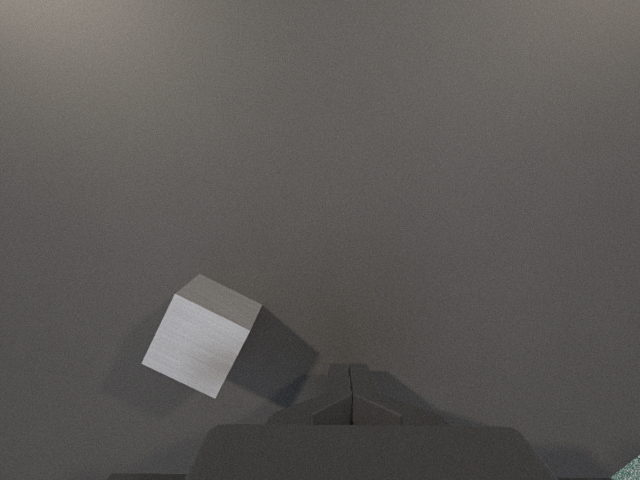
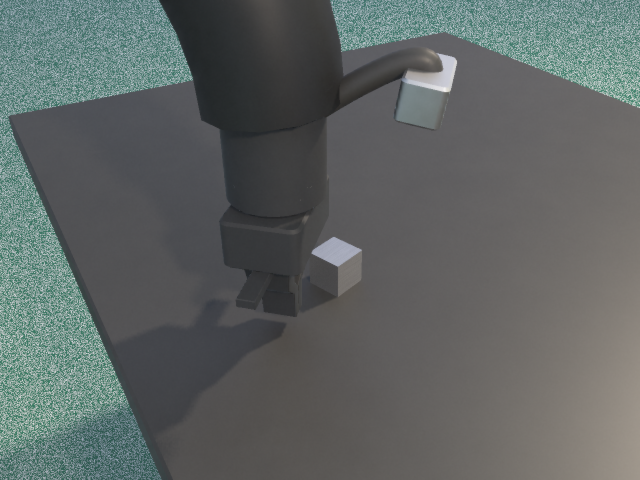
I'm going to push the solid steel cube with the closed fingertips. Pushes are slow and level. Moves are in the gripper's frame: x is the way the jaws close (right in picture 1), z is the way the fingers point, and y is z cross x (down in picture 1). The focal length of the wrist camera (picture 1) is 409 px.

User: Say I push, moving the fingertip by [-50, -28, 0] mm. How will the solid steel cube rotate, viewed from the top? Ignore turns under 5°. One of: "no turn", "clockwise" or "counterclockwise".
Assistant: counterclockwise

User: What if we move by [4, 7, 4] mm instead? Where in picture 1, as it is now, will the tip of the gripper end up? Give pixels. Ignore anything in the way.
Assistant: [356, 403]

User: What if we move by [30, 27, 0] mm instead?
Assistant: [425, 458]
